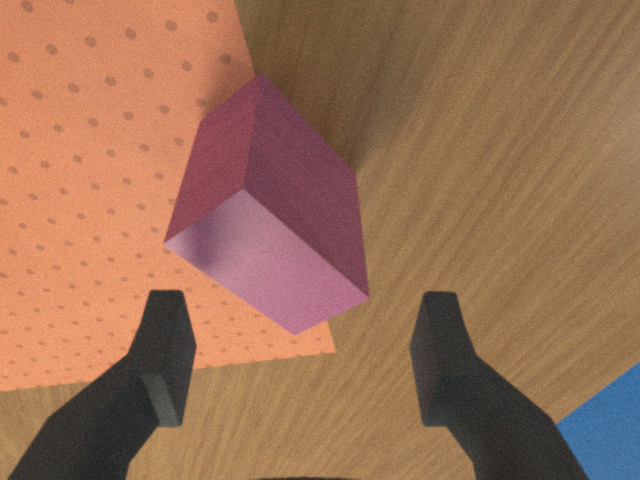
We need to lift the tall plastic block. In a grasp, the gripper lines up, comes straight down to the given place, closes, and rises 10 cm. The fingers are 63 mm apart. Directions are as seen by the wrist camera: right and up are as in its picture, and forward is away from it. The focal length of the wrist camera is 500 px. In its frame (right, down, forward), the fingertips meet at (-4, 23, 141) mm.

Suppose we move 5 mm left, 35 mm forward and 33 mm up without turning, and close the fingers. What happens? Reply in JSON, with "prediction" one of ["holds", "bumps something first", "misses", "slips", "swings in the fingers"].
{"prediction": "bumps something first"}

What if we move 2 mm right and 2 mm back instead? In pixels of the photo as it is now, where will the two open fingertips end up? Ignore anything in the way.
(196, 320) and (423, 321)

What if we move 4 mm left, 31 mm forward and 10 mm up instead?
(203, 276) and (386, 278)

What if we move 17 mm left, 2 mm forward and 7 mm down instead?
(134, 341) and (356, 342)

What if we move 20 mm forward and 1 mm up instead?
(207, 305) and (403, 306)

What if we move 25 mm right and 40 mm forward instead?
(288, 300) and (462, 301)

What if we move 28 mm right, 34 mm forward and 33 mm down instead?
(298, 398) and (478, 398)

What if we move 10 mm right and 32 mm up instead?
(228, 206) and (451, 208)

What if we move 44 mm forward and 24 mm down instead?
(222, 366) and (393, 366)
